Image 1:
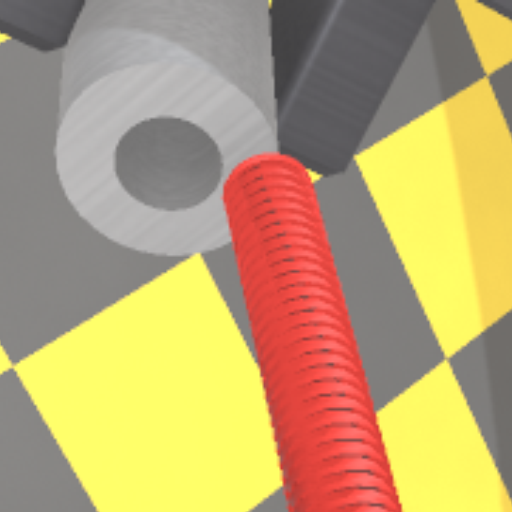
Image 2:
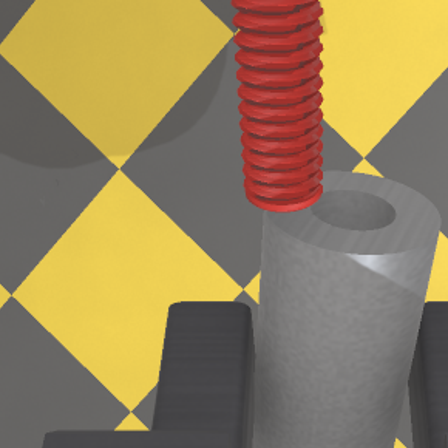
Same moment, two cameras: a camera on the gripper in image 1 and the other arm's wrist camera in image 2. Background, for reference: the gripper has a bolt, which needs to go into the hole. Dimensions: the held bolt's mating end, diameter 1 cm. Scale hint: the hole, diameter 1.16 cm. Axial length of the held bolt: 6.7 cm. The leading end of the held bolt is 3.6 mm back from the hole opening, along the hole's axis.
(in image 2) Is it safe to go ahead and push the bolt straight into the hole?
No. Swing the bolt's rear end 5° right and 3° away from the camera, pivoting on its tip. Move the bolt 9 mm right and 5 mm away from the camera. Then slide it straight in.

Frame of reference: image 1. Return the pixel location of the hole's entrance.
(168,165)

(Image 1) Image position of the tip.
(267,190)

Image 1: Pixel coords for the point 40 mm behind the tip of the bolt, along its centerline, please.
(331,454)

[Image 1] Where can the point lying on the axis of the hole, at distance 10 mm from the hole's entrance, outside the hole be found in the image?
(168,222)

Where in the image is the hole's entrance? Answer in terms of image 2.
(353,209)

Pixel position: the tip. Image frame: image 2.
(283,194)

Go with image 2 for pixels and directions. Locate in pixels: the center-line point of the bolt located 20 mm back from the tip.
(278,30)

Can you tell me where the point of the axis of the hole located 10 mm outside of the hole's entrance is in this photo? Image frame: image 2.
(362,137)

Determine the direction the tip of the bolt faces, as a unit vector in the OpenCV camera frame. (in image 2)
[0.00, 0.75, 0.66]

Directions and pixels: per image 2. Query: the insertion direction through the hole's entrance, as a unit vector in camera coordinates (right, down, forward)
[-0.10, 0.78, 0.62]

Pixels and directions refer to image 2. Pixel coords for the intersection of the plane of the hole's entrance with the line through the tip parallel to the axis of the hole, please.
(281,220)

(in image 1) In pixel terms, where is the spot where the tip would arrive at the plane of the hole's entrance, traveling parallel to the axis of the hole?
(266,170)

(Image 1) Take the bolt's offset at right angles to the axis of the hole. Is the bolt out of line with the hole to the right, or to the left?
right

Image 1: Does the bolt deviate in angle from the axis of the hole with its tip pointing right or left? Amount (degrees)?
left, 6°

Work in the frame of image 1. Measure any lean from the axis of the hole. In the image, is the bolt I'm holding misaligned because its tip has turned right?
No

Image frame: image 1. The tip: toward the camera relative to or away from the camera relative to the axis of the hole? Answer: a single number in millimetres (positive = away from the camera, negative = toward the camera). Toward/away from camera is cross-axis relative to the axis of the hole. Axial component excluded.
1
